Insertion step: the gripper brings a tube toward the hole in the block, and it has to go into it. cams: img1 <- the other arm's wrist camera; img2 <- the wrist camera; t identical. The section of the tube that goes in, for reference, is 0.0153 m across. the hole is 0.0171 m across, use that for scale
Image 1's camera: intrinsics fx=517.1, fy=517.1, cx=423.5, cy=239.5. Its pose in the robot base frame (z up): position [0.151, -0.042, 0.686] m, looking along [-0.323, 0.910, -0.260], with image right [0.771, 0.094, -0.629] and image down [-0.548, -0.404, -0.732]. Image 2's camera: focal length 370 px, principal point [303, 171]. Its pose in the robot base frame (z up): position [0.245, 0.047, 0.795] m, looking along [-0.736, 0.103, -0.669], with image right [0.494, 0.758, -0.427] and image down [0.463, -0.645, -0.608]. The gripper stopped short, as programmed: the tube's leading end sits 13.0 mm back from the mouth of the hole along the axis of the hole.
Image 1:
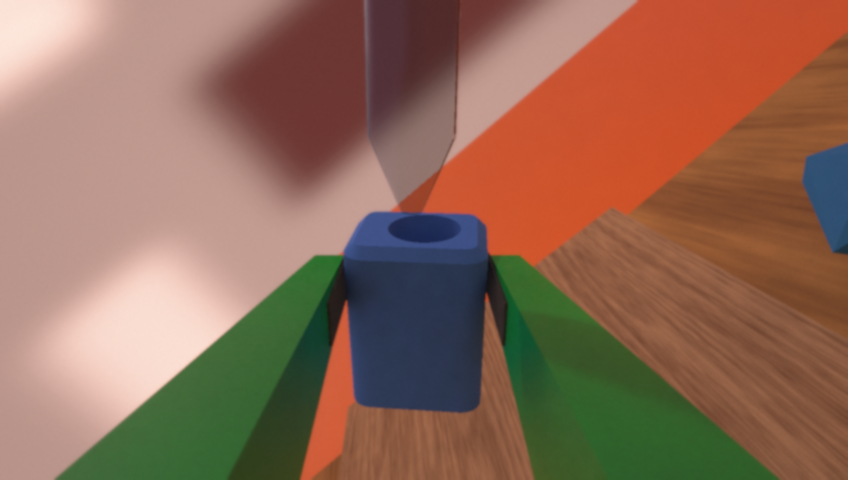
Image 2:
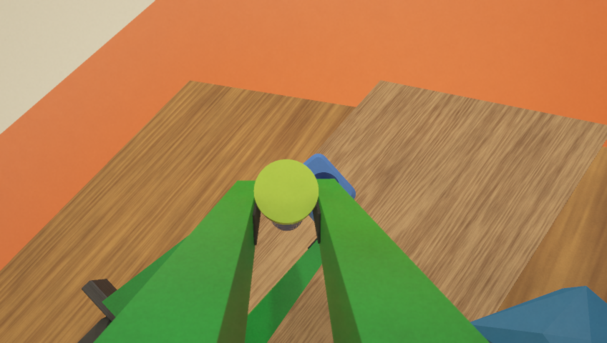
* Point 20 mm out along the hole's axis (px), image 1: [424, 143]
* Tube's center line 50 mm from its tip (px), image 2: [286, 202]

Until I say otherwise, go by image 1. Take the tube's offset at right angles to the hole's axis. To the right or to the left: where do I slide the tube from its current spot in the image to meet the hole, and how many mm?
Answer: To the right, 3 mm
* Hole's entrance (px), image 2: [323, 188]
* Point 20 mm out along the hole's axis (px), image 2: [325, 182]
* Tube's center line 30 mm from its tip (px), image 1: [412, 34]

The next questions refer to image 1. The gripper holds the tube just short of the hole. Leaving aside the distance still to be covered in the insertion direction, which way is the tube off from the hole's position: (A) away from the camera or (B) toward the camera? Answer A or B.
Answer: B

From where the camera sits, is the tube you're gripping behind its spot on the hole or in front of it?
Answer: In front
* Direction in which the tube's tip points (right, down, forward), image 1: [-0.01, 0.94, 0.34]
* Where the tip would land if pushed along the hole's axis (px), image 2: [288, 218]
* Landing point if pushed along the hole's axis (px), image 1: [412, 275]
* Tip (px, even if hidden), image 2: [286, 216]
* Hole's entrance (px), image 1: [424, 227]

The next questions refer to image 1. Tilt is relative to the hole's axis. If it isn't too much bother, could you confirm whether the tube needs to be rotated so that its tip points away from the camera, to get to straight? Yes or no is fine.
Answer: Yes

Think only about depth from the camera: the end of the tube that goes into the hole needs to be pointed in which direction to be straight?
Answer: Away from the camera
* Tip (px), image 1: [411, 211]

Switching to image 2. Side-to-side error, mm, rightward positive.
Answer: -18 mm

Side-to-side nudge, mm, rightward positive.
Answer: 18 mm
